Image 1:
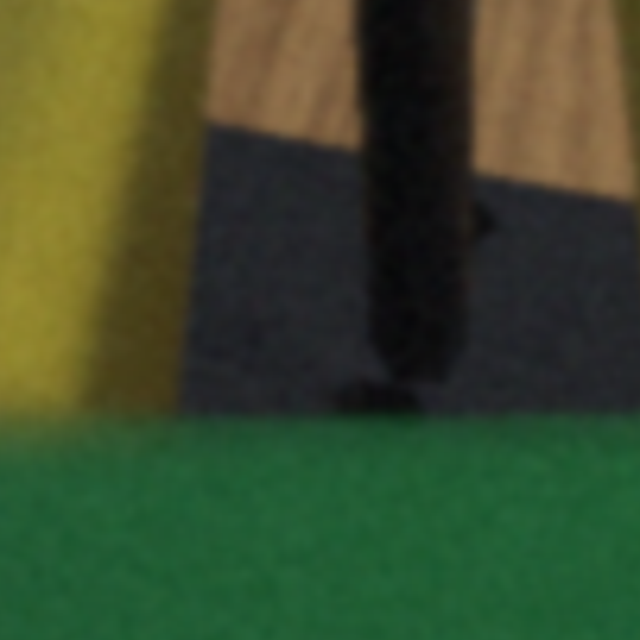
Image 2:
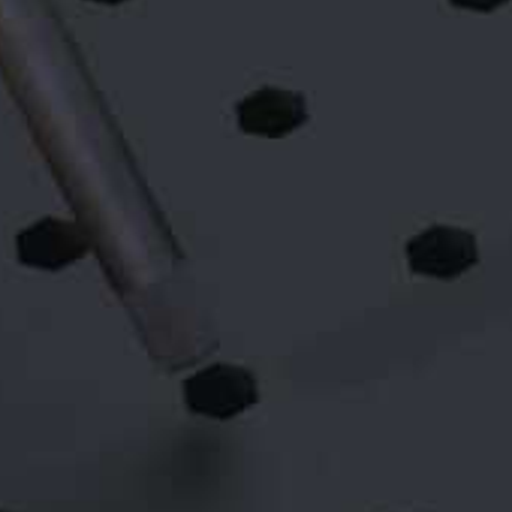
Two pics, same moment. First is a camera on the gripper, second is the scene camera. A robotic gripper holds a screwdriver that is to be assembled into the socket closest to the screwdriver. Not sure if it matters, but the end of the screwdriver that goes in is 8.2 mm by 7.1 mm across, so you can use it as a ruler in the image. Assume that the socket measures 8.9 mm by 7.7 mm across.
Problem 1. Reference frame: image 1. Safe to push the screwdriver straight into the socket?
No. Swing the screwdriver's tail end 3° right and 30° away from the camera, pivoting on its tip. Twist it 15° clockwise, as seen from its tail end. Shift the screwdriver 2.9 mm left and 0.6 mm away from the camera. Then push it straight in.
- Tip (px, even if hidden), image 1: (418,344)
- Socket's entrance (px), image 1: (376,408)
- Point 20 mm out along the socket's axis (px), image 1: (395,214)
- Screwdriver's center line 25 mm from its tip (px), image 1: (417,215)
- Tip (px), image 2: (189,354)
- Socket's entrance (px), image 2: (220,390)
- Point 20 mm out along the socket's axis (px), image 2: (200,256)
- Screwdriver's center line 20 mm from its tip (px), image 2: (104,188)
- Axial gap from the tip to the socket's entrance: 7.6 mm
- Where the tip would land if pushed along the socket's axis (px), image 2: (197,404)
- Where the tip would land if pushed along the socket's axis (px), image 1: (411,416)

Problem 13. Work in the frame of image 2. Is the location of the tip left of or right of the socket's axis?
Left

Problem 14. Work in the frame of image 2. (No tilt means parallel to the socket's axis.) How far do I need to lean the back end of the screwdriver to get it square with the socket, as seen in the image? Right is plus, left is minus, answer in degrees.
17°
